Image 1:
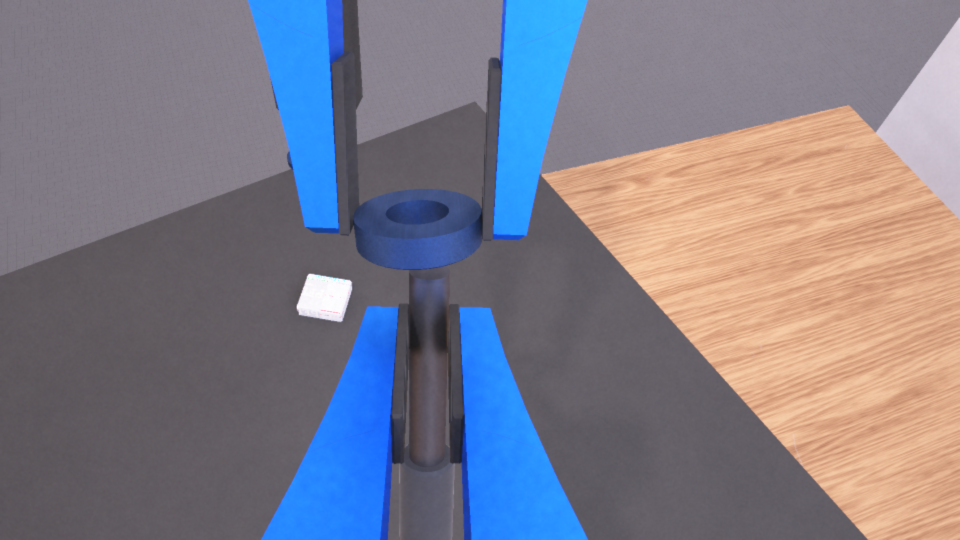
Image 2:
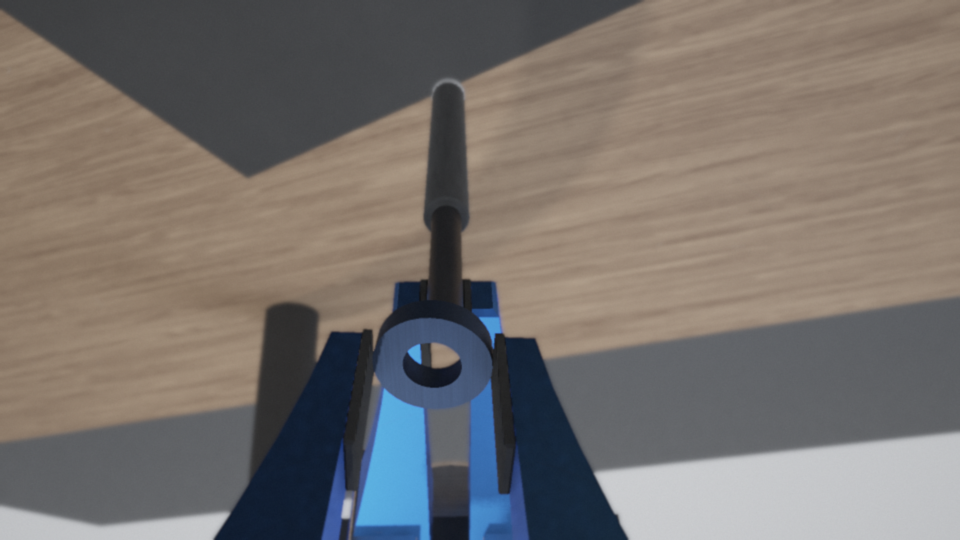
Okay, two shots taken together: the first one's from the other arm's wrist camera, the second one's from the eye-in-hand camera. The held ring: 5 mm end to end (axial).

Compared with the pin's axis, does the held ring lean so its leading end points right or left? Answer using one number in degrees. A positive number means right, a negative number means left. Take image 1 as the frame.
4
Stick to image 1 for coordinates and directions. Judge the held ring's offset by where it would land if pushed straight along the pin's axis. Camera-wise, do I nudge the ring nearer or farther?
farther
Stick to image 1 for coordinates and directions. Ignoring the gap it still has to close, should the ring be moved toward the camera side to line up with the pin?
No
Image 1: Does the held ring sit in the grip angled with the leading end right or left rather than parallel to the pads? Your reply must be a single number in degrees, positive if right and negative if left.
4
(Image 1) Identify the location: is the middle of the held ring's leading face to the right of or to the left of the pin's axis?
Left
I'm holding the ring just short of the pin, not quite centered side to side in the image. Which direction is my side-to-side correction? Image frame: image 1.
Rightward.
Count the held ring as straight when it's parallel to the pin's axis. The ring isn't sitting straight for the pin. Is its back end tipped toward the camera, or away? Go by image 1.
Toward
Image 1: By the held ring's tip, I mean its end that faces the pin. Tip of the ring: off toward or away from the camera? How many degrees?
Away, 2°
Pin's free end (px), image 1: [429, 270]
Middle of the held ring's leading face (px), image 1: [419, 242]
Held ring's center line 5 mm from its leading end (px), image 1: [417, 214]
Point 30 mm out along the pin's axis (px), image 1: [431, 93]
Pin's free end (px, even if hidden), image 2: [444, 320]
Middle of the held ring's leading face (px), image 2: [434, 345]
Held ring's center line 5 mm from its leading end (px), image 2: [432, 364]
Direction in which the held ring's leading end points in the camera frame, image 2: [0.04, -0.56, 0.83]
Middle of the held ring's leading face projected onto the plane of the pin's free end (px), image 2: [435, 326]
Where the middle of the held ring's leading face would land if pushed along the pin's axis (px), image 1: [419, 273]
